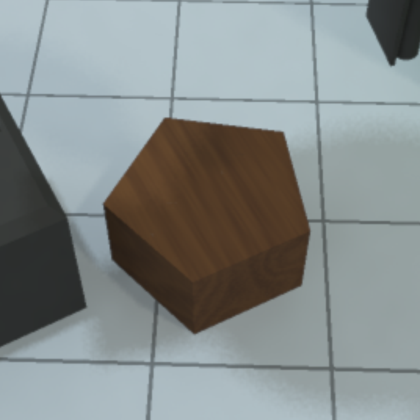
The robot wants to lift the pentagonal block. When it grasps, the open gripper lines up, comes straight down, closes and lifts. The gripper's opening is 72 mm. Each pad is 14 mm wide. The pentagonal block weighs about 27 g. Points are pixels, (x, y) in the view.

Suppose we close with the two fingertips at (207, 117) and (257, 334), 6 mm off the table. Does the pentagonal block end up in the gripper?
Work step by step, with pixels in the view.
Way in: clear.
The fingers overlap it by 20 mm from their tips.
Width at the pads: 46 mm
Once gripped, the pads press on it about 20° from head-on.
Weight: about 27 g
Center of mass: (210, 219), 6 mm horizontally from the middle of where it's gripped
The pads can hold that.
Answer: Yes
